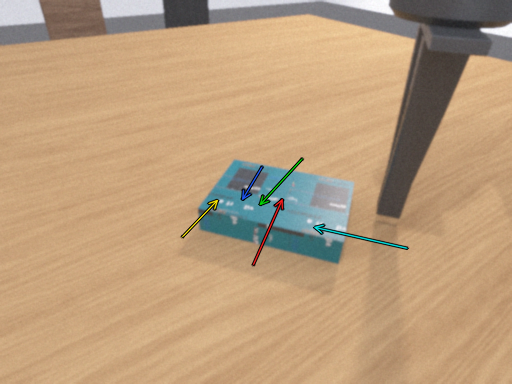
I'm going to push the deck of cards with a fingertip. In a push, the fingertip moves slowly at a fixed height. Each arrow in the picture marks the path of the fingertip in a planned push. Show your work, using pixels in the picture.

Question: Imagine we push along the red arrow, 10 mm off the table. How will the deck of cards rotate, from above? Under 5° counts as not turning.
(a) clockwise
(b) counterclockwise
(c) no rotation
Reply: Center of mass: (279, 205)
Path: (253, 264) to (282, 199)
The line of the push goes through the center of mass.
That leaves almost no lever to turn it.
Answer: c
